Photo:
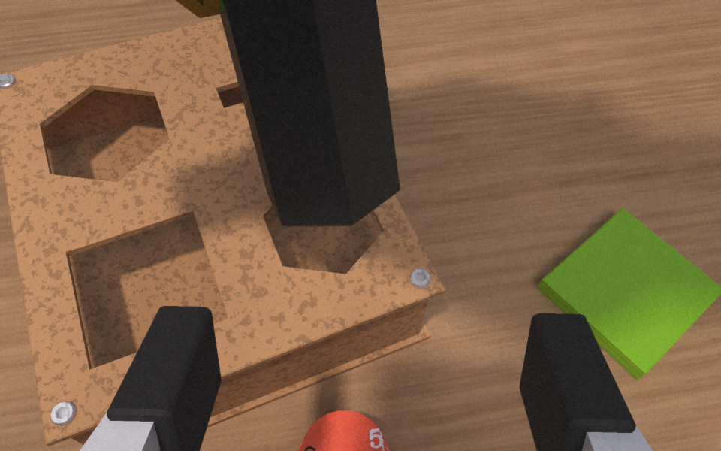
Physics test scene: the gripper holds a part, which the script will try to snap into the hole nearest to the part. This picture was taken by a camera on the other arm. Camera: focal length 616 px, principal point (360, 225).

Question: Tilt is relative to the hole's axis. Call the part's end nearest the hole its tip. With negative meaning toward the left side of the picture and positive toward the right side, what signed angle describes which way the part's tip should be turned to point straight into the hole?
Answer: -7.6°

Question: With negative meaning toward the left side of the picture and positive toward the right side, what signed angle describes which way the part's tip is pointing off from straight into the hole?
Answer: +7.6°

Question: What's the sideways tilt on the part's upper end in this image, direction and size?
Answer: Left, 7.6°

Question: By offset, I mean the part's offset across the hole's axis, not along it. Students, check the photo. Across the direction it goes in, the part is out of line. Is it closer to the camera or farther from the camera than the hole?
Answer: Closer

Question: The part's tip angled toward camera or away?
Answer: toward

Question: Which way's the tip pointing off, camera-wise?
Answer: Toward the camera.

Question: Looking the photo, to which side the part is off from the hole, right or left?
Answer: Right

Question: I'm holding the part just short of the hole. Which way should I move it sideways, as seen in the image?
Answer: Left.

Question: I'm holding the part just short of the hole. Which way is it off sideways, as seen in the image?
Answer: Right.

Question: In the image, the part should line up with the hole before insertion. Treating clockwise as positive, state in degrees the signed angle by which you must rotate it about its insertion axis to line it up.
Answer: -2.3°

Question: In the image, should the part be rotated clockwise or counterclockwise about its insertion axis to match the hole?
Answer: counterclockwise
